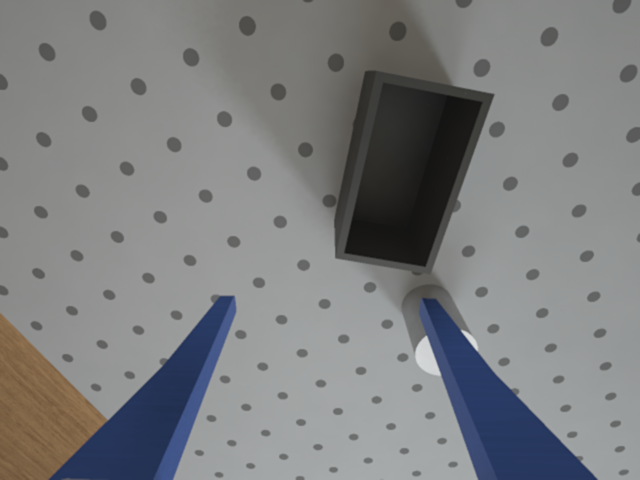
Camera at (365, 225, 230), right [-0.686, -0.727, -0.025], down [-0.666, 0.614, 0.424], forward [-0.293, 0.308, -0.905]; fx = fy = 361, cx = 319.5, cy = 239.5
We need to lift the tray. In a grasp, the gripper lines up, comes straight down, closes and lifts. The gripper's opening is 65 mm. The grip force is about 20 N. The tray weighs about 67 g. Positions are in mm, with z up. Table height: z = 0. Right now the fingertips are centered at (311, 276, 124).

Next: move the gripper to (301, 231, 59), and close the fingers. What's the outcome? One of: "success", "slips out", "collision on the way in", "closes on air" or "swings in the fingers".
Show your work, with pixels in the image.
Open fingertips: (343, 185) and (478, 186)
Their height above the table: 59 mm
Way in: clear.
Between the pads: nothing. They close 3 mm short of it.
Answer: closes on air

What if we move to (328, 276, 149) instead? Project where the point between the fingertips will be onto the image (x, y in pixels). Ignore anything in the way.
(284, 318)

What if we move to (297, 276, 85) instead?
(349, 273)

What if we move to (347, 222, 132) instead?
(384, 118)

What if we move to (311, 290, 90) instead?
(304, 277)

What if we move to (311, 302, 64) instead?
(292, 264)

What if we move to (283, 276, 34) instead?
(359, 244)

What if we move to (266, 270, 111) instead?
(412, 342)
